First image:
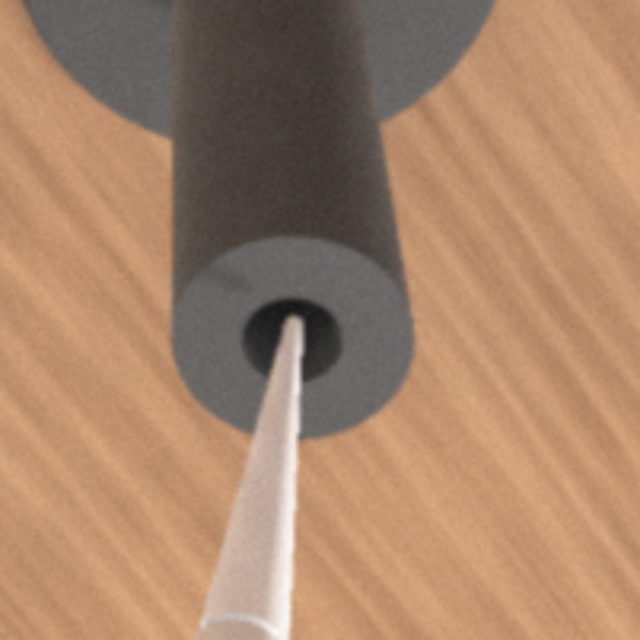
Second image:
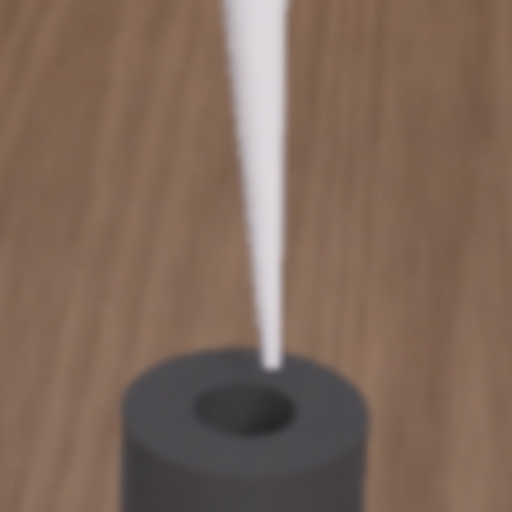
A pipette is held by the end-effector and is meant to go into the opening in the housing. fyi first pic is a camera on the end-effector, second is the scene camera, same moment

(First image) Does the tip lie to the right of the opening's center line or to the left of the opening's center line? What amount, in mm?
0 mm
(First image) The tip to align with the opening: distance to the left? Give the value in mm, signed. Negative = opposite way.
0
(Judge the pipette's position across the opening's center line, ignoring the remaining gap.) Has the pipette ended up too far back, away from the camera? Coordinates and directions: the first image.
No
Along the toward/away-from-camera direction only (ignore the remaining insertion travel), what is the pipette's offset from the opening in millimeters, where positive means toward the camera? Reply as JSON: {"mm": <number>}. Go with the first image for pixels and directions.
{"mm": 4}
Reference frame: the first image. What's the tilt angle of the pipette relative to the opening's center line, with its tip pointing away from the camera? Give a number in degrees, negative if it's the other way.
3
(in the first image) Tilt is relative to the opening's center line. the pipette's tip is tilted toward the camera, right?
no
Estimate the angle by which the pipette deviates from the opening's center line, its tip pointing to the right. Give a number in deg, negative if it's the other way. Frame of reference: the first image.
7
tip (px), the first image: [293, 323]
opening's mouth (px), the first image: [292, 340]
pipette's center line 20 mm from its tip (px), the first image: [274, 445]
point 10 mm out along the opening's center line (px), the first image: [297, 403]
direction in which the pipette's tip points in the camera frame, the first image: [0.23, -0.36, 0.90]
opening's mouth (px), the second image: [244, 409]
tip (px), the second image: [271, 364]
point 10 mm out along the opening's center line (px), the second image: [248, 314]
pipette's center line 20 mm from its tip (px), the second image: [261, 162]
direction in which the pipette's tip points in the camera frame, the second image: [0.07, 0.94, 0.33]
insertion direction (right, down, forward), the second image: [0.00, 0.90, 0.44]
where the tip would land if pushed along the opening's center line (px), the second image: [269, 392]
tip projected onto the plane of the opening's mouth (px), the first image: [292, 305]
